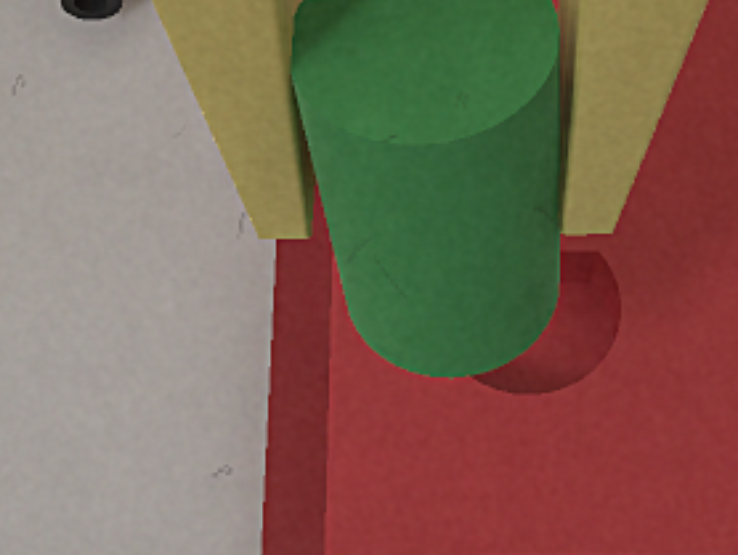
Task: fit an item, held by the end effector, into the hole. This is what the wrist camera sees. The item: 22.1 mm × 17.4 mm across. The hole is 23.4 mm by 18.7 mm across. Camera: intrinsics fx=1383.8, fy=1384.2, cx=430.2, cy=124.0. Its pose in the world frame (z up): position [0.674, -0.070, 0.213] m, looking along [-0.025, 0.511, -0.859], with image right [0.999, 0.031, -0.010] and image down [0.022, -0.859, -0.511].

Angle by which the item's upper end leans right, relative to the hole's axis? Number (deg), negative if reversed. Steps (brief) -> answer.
Bottom at (451, 280)
30 mm back along its center line: (430, 99)
If it were straight, that would be at (452, 132)
The difference has a component of 25.9 px left
At about 11.76 px/mm, that's 25.9 / 11.76 = 2.2 mm
Its upper end leans asin(2.2 / 30) = 4° that way, so its bottom points right
Answer: -4
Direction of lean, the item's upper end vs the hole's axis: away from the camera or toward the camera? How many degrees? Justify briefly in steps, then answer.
Bottom at (451, 280)
30 mm back along its center line: (430, 99)
If it were straight, that would be at (452, 132)
The difference has a component of 33.7 px away from the camera
At about 10.09 px/mm, that's 33.7 / 10.09 = 3.3 mm
Its upper end leans asin(3.3 / 30) = 6° that way, so its bottom points toward the camera
Answer: away, 6 degrees
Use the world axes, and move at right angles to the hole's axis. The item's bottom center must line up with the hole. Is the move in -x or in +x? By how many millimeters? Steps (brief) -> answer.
Move right ≈ 8.4 mm, along [1.00, -0.05, 0.00]
Move away from the camera ≈ 9.7 mm, along [0.05, 1.00, 0.00]
x: 8.4 × 1.0 + 9.7 × 0.05 = 8.9 mm
Answer: +x, 8.9 mm
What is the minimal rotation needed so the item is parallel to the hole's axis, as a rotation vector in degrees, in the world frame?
[7, 4, 0]
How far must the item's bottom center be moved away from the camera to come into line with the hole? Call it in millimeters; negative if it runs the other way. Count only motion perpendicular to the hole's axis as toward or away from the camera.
9.7
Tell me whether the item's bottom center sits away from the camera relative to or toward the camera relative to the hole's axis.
toward
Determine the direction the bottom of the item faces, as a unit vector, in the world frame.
[0.07, -0.12, -0.99]
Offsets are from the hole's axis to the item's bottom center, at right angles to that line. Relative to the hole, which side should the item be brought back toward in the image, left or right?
Right
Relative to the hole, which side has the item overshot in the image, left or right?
Left
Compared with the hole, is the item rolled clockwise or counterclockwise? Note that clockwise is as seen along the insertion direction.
counterclockwise
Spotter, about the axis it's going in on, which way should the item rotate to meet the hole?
Clockwise
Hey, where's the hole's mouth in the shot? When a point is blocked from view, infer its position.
(525, 303)
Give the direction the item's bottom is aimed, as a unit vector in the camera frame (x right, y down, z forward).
[0.07, 0.61, 0.79]
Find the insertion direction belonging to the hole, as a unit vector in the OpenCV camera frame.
[0.01, 0.51, 0.86]
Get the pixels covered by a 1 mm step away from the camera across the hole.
7.5
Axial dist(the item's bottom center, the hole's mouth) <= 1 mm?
no
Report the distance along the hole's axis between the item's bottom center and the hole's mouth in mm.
26.7 mm
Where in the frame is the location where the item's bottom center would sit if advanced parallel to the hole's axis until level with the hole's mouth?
(451, 373)
